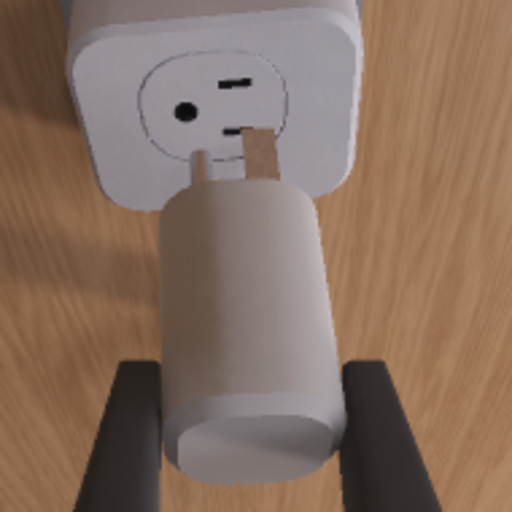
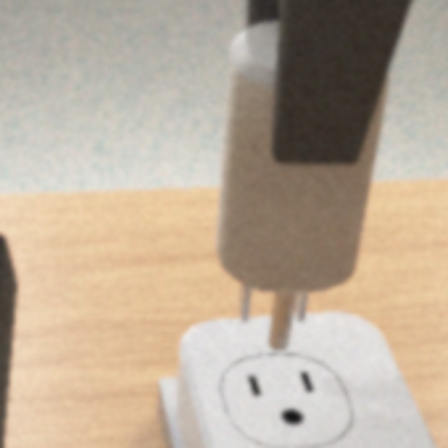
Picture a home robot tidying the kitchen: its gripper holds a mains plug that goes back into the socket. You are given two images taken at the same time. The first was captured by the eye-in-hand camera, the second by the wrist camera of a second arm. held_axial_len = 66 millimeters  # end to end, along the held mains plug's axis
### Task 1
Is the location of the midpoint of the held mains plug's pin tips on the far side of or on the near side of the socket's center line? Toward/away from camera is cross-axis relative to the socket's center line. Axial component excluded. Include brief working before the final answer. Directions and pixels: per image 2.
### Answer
Image 2: tip at (274, 329), socket at (286, 398)
Image 1: tip at (230, 155), socket at (213, 110)
Let g be the gap along the axis, d the offset away from image 2's camera, and s the offset to the right in image 2
s ≈ -5.0 mm
In image 2 it looks 14.8 mm out along the axis: 0.74 g + 0.68 d + 0.01 s = 14.8
In image 1 it looks 3.2 mm across the axis (right is positive): 0.96 d - 0.28 s = 3.2
Solving: g = 18.3 mm, d = 1.9 mm
So: far side
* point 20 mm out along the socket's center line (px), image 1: (214, 177)
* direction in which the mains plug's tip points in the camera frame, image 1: [-0.04, -0.86, 0.50]
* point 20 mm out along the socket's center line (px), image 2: (296, 332)
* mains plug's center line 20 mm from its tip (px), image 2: (284, 254)
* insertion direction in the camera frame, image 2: [-0.06, 0.79, 0.61]
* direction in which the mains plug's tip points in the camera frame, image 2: [-0.05, 0.81, 0.59]
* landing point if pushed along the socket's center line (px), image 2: (265, 390)
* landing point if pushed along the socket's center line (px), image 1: (227, 93)
